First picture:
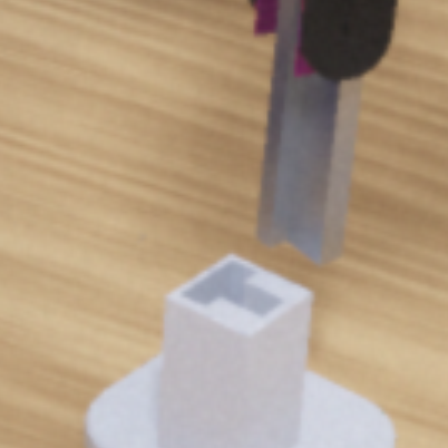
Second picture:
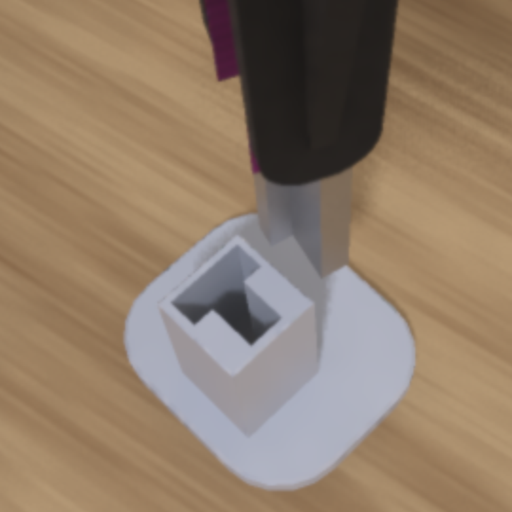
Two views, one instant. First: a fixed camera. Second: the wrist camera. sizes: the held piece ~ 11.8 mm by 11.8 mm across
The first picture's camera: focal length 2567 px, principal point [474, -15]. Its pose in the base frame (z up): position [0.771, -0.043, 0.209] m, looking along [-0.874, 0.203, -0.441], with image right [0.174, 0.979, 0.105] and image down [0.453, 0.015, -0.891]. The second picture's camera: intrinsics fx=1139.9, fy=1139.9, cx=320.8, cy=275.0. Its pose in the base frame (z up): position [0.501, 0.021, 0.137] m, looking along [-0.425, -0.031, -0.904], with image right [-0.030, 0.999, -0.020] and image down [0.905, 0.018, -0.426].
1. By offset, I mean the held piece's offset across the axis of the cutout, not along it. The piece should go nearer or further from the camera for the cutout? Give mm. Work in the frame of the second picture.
Nearer, 6.7 mm.
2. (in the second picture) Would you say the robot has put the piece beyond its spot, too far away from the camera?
Yes
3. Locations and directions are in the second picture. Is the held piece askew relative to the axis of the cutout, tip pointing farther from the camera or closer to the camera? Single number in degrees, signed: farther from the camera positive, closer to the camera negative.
1
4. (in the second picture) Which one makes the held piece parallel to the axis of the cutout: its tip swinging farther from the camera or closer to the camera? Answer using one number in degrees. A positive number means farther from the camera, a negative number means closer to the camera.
-1
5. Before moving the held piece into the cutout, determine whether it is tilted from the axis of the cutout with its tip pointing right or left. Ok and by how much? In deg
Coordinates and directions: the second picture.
Left, 1°
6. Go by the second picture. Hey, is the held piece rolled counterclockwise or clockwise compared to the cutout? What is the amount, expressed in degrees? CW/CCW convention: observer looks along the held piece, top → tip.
Clockwise, 14°
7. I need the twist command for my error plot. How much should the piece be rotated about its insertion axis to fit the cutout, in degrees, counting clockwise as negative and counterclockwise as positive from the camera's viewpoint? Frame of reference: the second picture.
14°
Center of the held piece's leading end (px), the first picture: [306, 245]
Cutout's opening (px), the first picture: [239, 292]
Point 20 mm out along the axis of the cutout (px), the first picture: [248, 183]
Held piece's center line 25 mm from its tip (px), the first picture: [322, 111]
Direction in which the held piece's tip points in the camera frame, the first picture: [-0.12, 0.88, 0.45]
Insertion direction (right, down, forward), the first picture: [-0.10, 0.89, 0.44]
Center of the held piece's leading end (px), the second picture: [314, 241]
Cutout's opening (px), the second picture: [235, 302]
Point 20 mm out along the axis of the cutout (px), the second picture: [221, 240]
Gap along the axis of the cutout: 3.0 mm
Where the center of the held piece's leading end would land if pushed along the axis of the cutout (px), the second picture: [314, 250]
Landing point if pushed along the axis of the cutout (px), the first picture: [305, 261]
